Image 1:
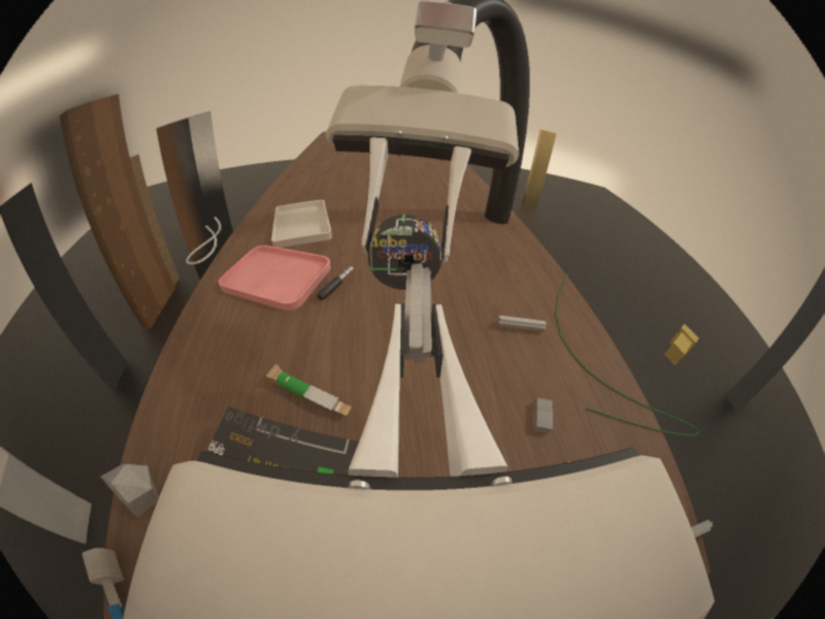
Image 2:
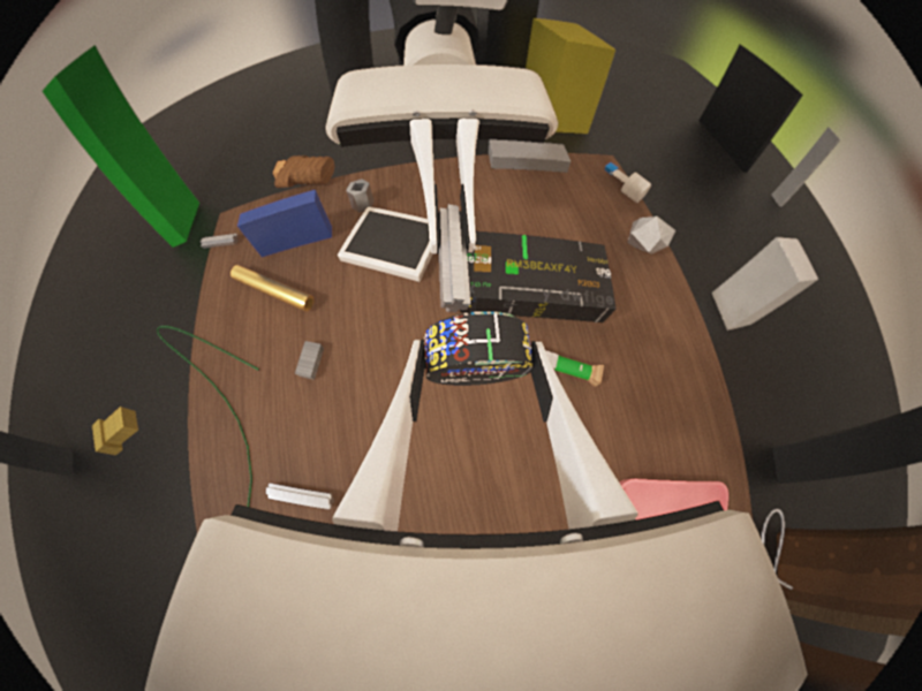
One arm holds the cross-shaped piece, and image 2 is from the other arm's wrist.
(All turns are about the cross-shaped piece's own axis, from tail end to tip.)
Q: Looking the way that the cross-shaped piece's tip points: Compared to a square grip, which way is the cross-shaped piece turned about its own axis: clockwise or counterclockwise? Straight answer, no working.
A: Counterclockwise
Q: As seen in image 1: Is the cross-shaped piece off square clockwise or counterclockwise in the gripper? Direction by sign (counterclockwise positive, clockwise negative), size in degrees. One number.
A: 13.2
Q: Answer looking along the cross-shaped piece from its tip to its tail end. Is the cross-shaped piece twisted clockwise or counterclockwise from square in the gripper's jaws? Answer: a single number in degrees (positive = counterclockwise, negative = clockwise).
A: -13.2
